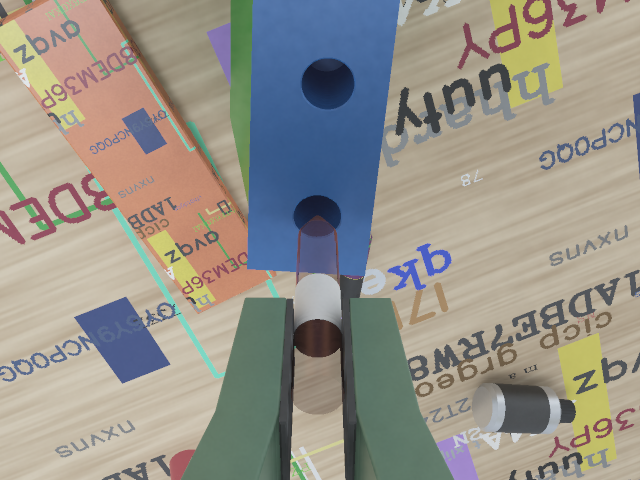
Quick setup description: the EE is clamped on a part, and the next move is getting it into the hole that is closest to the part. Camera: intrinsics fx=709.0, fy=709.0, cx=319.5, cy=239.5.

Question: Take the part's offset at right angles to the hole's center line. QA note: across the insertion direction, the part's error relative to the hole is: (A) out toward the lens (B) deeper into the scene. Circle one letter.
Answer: A
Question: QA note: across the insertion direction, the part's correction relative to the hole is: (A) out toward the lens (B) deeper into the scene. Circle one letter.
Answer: B
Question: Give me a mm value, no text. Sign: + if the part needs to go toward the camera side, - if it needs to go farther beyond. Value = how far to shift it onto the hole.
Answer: -0.7
